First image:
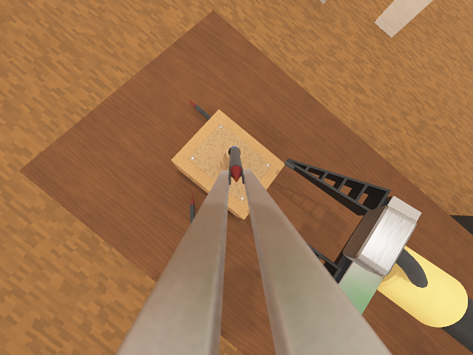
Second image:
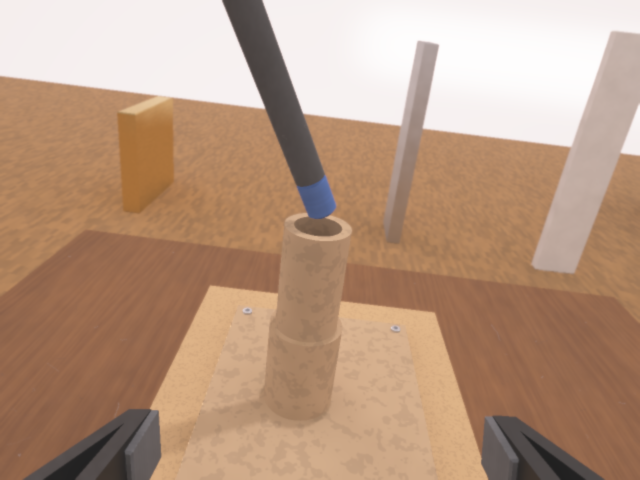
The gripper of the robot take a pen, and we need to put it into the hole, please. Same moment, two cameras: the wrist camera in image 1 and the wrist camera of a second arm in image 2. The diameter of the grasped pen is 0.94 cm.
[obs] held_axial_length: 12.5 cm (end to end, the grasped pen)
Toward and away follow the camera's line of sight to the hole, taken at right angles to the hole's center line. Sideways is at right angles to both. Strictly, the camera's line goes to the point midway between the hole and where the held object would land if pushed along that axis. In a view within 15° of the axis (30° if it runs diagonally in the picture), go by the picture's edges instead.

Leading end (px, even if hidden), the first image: (234, 150)
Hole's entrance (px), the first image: (234, 152)
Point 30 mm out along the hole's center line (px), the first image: (238, 144)
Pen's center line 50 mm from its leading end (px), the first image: (235, 157)
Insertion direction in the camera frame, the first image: [-0.16, 0.16, 0.97]
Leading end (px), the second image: (322, 212)
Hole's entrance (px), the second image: (318, 226)
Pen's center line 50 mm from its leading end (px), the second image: (262, 54)
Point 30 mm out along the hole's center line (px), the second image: (329, 131)
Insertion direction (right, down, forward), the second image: [-0.11, 0.90, 0.41]
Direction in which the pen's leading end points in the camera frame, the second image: [0.32, 0.79, 0.52]
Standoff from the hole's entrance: 4 mm
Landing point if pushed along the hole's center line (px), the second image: (321, 224)
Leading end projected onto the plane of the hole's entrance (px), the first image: (234, 151)

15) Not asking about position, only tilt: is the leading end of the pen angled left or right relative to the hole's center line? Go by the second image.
Right

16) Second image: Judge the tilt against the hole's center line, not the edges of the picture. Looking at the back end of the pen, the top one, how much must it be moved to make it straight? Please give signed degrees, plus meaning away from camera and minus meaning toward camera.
+10.5°

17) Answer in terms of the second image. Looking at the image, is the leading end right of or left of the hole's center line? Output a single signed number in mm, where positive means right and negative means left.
+1

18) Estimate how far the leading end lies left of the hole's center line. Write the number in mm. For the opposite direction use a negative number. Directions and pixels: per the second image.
-1
